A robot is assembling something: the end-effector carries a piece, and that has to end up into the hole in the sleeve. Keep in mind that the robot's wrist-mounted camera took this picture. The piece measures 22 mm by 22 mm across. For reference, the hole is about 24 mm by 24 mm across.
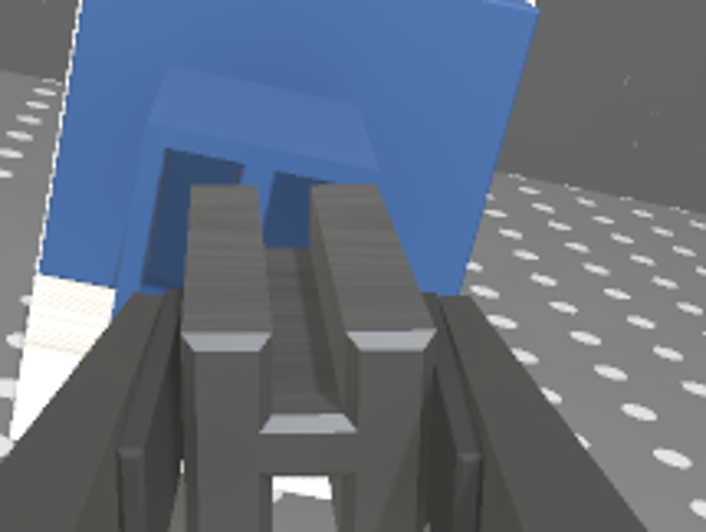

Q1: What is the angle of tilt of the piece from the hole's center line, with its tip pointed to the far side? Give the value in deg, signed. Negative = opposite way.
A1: -1.1
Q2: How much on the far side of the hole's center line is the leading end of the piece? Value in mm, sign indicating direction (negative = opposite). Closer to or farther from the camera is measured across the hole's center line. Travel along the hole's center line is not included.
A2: -1.8
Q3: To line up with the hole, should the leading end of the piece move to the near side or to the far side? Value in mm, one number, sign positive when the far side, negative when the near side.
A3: 1.8
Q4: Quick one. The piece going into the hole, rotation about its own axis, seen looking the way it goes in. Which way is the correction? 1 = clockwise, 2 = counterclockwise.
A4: 1
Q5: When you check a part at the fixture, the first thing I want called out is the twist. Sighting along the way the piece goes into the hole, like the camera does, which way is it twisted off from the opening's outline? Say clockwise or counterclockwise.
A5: counterclockwise
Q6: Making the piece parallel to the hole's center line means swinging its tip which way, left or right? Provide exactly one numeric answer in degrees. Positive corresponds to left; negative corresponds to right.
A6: -1.9
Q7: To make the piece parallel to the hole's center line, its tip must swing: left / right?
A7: right
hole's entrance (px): [240, 257]
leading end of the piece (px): [283, 269]
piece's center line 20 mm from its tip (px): [291, 330]
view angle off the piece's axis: 19.6 degrees
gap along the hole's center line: 9.8 mm
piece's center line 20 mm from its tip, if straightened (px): [285, 327]
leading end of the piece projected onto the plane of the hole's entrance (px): [282, 245]
